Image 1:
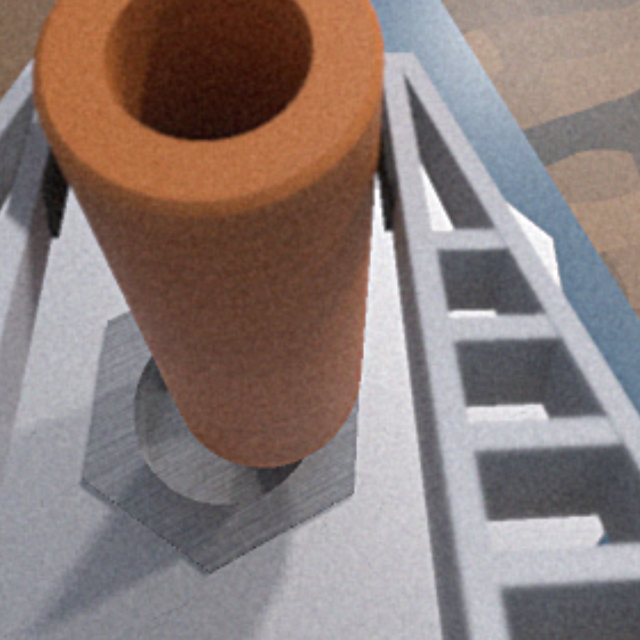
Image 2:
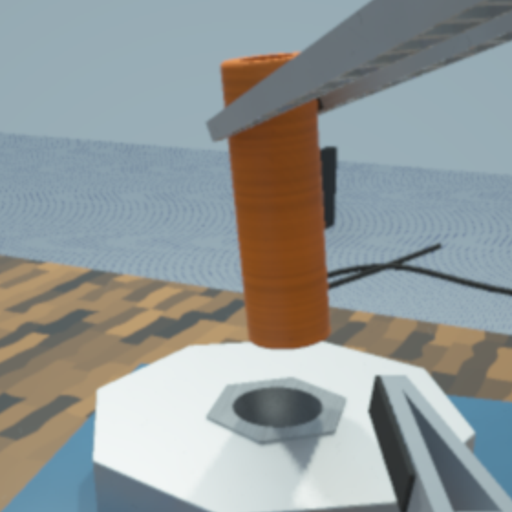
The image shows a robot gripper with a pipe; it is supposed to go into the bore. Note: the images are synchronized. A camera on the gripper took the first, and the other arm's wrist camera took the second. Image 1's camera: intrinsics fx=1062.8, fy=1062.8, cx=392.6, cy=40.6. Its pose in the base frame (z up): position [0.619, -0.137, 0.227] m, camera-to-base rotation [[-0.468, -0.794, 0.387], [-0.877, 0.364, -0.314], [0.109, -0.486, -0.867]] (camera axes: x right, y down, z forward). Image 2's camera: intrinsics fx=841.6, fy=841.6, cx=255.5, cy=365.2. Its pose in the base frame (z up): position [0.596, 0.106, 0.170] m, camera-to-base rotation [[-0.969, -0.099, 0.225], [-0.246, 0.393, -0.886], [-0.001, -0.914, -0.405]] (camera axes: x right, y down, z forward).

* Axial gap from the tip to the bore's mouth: 24.6 mm
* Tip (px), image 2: (289, 334)
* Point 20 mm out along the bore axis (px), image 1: (224, 378)

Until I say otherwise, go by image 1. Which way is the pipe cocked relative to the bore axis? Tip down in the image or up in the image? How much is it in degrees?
4 degrees down

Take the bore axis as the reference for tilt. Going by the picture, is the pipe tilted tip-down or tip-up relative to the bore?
tip-down
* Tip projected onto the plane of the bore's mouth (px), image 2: (288, 399)
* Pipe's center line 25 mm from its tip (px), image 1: (257, 312)
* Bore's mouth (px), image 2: (277, 406)
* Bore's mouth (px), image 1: (228, 403)

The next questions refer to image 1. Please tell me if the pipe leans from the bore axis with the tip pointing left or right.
Right

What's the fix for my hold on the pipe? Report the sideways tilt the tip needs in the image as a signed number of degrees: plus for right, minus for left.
-4°
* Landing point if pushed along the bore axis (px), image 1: (267, 400)
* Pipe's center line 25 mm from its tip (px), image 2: (283, 262)
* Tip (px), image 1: (268, 368)

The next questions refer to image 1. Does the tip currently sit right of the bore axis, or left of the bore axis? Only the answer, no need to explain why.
Right

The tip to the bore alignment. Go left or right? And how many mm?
6.5 mm left

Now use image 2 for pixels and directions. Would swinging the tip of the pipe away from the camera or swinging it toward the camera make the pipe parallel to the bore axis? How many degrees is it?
0 degrees

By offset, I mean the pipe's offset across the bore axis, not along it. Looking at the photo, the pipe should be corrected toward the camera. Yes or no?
Yes

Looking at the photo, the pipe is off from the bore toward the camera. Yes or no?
No
